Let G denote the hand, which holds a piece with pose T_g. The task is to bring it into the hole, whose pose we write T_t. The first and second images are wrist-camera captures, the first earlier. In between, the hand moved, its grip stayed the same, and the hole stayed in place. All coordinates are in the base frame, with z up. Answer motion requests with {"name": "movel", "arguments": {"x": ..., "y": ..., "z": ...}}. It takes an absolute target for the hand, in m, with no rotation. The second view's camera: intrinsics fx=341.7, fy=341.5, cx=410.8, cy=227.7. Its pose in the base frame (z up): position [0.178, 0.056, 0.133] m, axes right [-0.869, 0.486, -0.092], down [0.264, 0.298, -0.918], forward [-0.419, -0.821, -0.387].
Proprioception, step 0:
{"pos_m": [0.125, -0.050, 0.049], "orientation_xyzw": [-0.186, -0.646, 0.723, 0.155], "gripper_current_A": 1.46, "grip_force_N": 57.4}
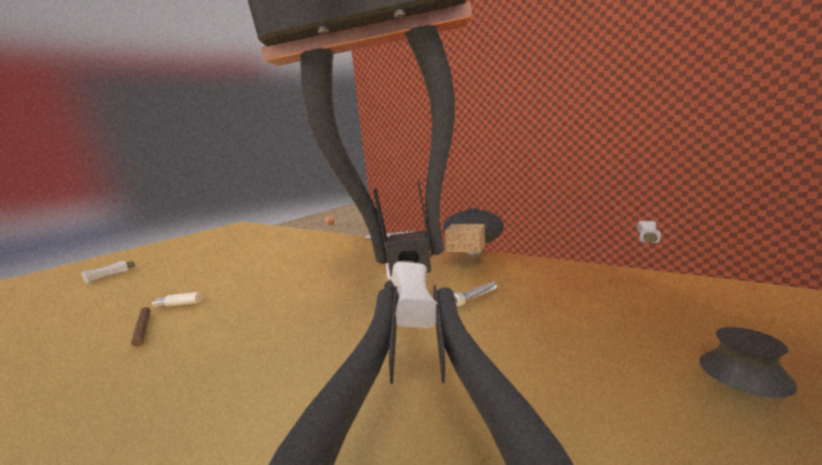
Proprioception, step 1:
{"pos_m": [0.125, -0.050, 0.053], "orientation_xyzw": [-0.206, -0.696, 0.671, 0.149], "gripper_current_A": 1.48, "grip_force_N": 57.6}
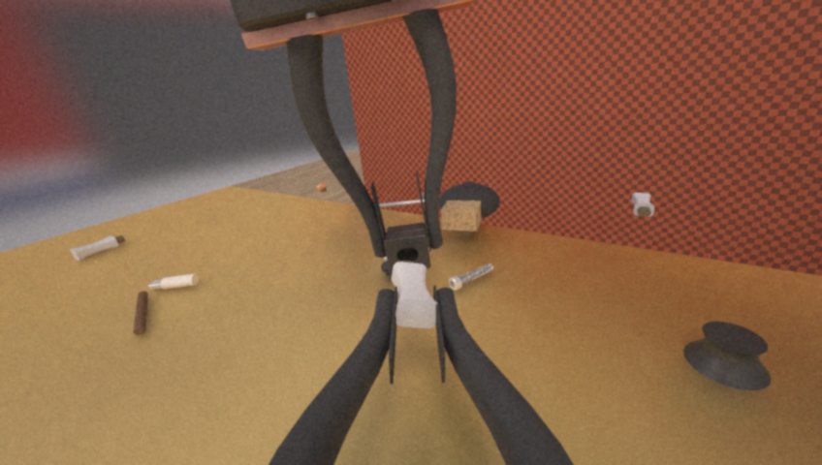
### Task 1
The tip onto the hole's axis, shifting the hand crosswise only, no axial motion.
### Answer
{"name": "movel", "arguments": {"x": 0.125, "y": -0.050, "z": 0.054}}
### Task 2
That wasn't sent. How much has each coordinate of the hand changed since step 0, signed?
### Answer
[0.000, 0.000, 0.004]
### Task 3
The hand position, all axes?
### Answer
[0.125, -0.050, 0.053]
